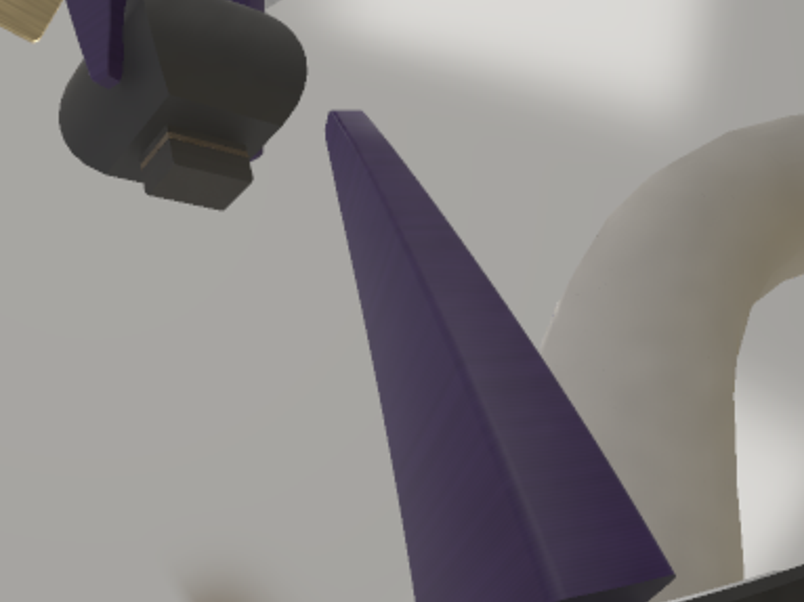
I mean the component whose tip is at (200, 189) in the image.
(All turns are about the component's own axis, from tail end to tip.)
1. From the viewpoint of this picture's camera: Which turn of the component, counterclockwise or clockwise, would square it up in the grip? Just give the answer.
Clockwise
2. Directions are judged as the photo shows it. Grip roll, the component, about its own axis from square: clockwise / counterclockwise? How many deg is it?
Counterclockwise, 17 degrees
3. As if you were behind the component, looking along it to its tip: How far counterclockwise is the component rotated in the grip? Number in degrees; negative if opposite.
-17
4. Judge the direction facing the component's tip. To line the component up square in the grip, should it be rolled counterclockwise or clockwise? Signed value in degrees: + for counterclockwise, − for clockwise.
-17
